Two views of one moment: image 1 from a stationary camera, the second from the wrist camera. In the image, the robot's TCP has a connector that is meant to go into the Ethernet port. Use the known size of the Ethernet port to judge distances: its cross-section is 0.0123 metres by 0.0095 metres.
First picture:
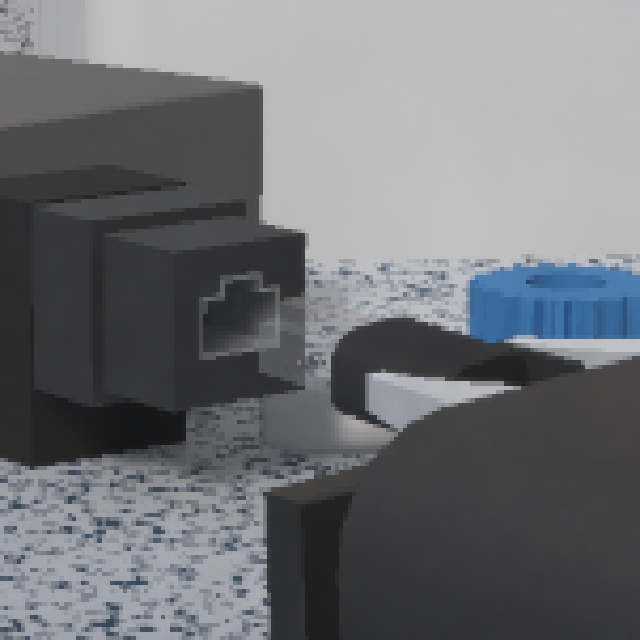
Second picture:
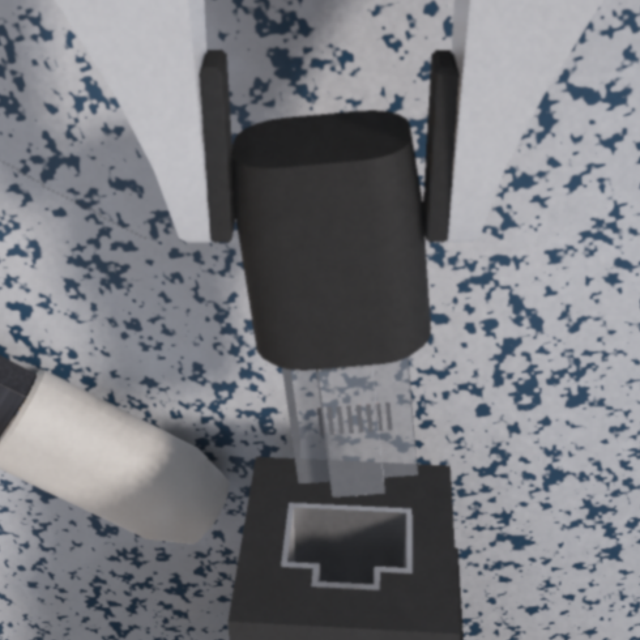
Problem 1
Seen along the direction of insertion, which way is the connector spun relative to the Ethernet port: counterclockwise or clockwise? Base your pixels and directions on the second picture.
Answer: It's spun counterclockwise.

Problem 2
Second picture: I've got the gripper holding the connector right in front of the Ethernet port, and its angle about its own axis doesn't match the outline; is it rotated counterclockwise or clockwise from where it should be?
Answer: It's rotated 4° counterclockwise from where it should be.

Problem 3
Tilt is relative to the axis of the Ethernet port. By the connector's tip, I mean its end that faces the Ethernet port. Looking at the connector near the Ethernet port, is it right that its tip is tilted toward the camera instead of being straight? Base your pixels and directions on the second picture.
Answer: Yes

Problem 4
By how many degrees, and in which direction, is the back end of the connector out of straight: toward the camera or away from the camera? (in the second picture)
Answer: 4°, away from the camera

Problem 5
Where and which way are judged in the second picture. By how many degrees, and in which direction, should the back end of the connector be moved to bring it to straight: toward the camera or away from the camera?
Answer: 4°, toward the camera

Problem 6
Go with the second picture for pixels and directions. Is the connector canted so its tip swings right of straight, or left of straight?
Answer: Right

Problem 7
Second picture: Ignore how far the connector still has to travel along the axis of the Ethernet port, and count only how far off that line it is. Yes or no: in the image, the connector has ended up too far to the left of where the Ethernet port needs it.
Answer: No

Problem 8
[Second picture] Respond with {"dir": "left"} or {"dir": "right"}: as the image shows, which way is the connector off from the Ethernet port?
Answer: {"dir": "right"}
